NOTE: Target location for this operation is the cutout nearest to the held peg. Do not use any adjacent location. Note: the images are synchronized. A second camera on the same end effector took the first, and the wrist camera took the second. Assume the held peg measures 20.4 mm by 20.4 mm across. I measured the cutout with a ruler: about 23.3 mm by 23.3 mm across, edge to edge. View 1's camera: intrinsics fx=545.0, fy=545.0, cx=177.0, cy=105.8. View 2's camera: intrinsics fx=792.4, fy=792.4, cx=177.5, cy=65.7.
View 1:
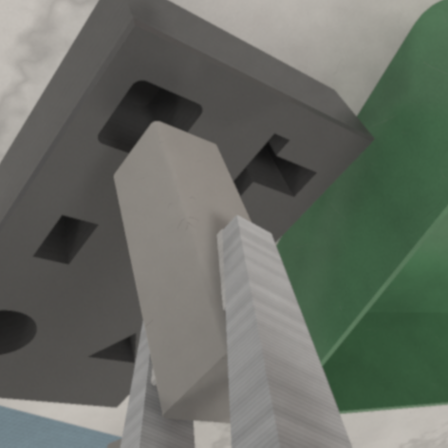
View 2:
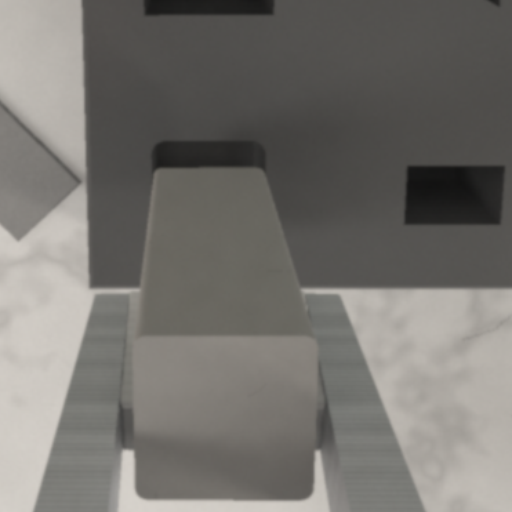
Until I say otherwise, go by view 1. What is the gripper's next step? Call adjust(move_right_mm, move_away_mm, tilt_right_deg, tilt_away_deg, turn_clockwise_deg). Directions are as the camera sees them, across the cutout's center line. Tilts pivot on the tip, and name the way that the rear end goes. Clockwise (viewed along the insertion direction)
adjust(-0.7, -0.4, 0, 0, 0)
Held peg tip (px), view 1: (165,161)
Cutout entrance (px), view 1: (150,123)
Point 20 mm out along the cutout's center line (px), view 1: (166,172)
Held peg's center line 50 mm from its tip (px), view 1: (223,339)
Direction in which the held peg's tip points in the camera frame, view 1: [-0.23, -0.58, 0.78]
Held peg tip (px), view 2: (209,220)
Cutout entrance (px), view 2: (208,195)
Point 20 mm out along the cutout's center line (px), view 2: (211,233)
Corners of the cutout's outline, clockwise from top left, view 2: (151,140), (265,140), (264,248), (152,248)
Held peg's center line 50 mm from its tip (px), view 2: (221,372)
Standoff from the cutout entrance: 16.0 mm
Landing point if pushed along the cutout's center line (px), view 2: (207,191)
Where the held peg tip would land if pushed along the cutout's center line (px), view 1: (153,124)

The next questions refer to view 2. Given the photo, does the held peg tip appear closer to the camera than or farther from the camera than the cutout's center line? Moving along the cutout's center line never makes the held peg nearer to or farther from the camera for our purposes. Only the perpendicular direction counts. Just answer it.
Closer

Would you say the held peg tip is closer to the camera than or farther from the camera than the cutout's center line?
Closer
